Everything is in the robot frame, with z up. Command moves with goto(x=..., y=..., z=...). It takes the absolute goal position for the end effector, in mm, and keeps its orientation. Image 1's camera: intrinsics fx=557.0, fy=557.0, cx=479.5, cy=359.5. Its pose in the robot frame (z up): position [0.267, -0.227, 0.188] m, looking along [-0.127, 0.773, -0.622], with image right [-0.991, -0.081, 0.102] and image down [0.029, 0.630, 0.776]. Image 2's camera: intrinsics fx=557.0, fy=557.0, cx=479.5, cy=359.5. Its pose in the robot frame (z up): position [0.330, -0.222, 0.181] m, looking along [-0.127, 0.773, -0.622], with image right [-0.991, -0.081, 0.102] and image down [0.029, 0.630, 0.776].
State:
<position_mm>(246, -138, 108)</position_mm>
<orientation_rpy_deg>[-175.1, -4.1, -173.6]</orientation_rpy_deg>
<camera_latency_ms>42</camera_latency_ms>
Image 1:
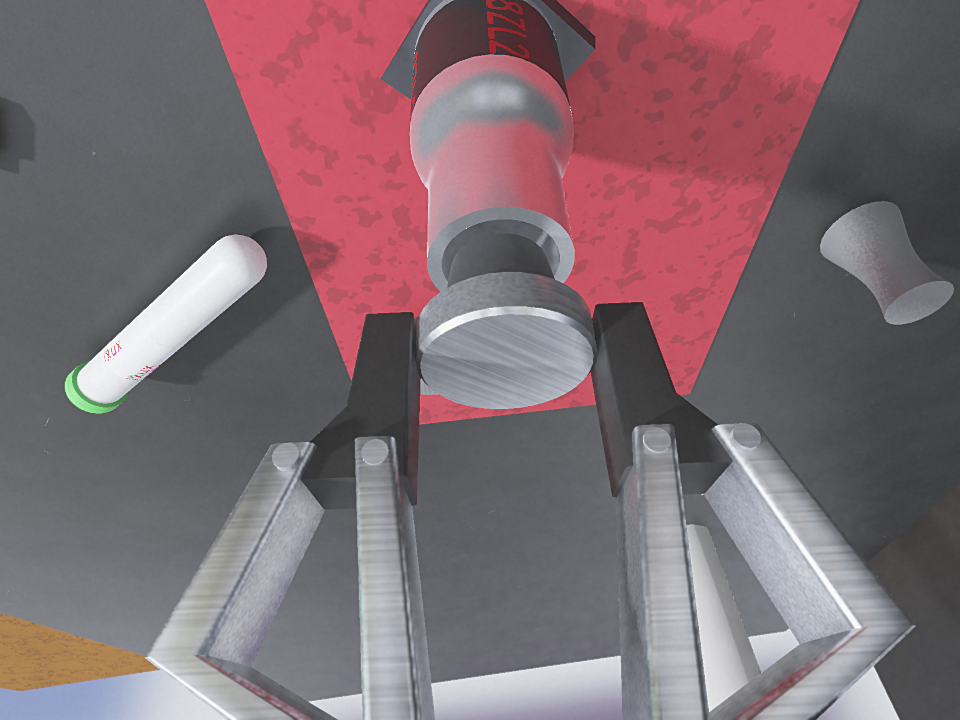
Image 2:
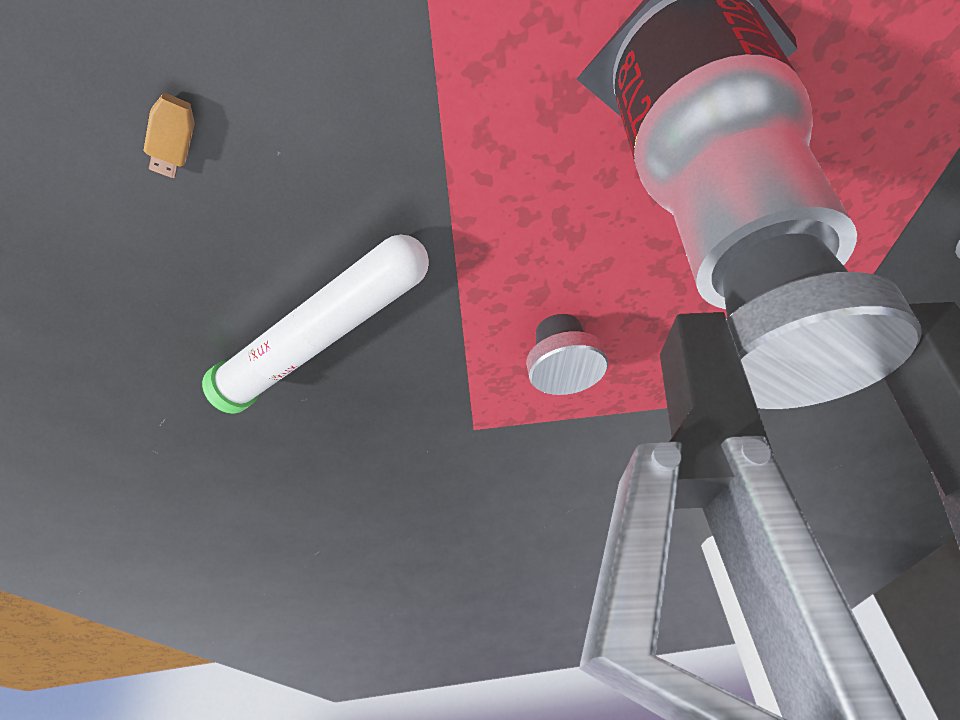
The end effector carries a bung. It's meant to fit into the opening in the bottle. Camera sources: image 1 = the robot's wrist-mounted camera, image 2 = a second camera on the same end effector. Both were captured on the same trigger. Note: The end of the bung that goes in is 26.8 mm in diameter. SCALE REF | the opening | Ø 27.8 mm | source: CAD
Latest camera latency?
42 ms

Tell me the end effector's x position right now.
246 mm

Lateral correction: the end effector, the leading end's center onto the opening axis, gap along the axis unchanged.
goto(x=246, y=-138, z=108)
